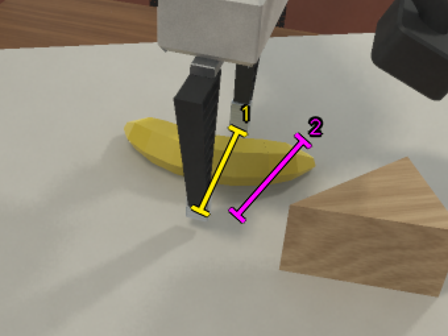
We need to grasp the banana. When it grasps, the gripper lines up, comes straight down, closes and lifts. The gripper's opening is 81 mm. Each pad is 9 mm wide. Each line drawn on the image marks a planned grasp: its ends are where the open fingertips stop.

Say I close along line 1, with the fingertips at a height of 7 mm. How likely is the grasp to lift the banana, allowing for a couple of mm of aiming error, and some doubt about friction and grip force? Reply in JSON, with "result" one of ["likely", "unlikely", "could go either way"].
{"result": "likely"}
